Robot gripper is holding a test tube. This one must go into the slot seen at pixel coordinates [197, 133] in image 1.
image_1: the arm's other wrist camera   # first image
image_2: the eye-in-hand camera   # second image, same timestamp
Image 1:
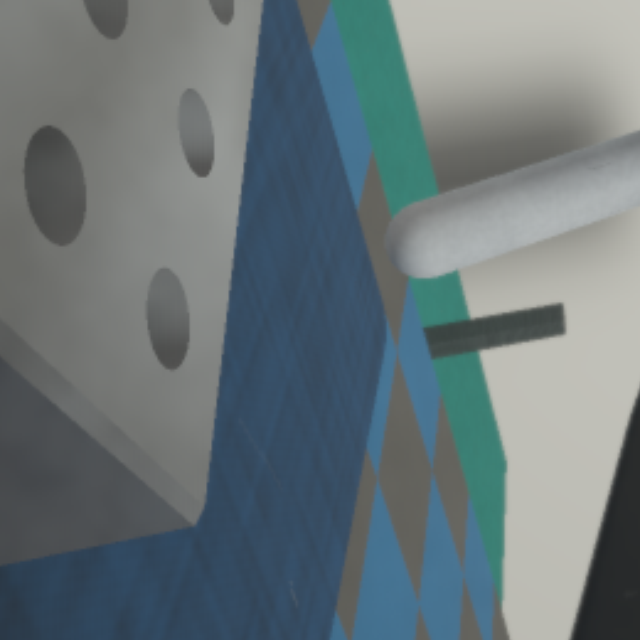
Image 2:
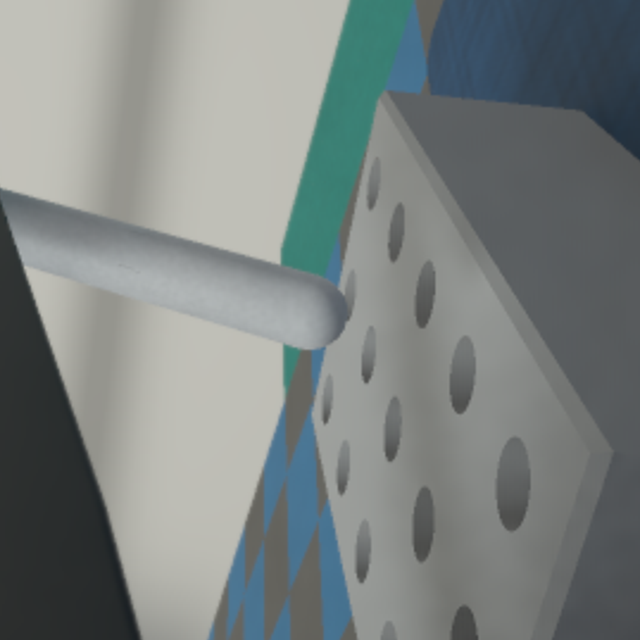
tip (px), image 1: x=387, y=252
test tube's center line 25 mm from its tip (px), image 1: x=615, y=175
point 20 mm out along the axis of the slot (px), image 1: x=402, y=103
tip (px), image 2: x=346, y=322
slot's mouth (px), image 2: x=462, y=374
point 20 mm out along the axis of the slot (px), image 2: x=283, y=347
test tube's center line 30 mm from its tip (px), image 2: x=79, y=245
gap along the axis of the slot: 16.2 mm
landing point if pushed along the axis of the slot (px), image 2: x=510, y=346
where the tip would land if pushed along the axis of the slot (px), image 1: x=221, y=280

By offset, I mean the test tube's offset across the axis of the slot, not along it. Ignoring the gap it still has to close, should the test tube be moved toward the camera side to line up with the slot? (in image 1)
Yes

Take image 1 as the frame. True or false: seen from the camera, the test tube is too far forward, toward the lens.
False

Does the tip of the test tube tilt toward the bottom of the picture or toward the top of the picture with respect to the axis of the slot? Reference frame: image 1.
down

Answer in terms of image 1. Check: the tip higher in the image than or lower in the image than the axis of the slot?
lower

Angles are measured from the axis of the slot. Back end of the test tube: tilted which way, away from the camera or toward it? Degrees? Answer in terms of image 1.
Away from the camera, 11°

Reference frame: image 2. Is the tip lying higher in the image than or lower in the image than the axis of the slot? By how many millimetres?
higher, 3.8 mm
